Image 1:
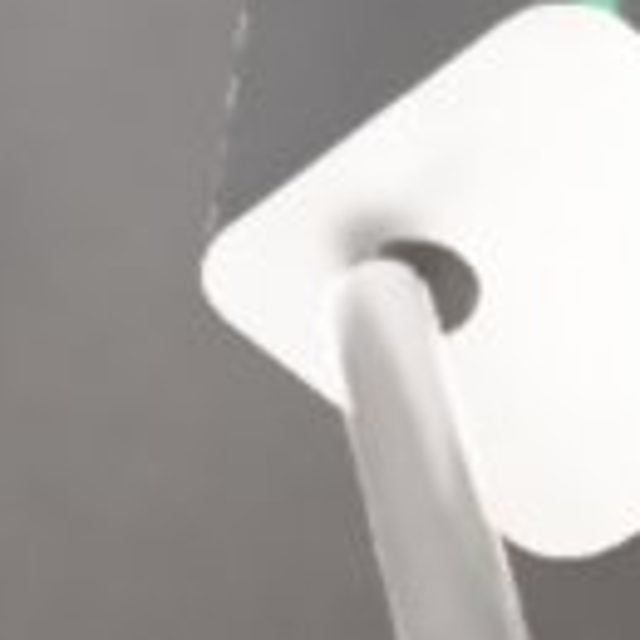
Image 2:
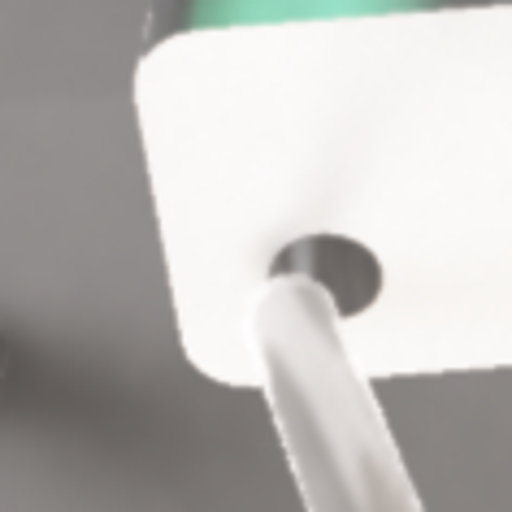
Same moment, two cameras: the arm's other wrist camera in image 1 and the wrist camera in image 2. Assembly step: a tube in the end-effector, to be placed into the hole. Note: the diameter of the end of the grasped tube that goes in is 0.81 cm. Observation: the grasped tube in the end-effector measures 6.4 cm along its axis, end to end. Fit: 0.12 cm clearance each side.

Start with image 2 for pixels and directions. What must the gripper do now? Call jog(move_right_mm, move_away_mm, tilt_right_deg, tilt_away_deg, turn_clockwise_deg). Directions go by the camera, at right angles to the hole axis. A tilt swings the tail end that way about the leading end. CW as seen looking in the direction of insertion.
jog(3.5, -1.3, -16, 6, 0)
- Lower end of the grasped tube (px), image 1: x=371, y=293
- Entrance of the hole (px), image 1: x=413, y=291
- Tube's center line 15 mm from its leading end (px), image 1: x=415, y=460
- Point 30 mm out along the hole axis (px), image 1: x=404, y=604
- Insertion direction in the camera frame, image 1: [-0.03, -0.52, 0.86]
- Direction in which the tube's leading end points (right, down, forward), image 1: [-0.26, -0.64, 0.72]
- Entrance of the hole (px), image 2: x=326, y=278
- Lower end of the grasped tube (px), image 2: x=285, y=309
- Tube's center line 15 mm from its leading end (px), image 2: x=328, y=419
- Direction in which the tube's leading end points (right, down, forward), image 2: [-0.32, -0.38, 0.87]
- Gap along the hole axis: 3 mm
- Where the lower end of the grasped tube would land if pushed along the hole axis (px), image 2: x=286, y=288
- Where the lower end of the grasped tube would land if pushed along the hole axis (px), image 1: x=372, y=269
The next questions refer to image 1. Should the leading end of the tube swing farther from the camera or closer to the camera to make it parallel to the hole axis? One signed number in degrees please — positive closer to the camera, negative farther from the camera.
-9.6
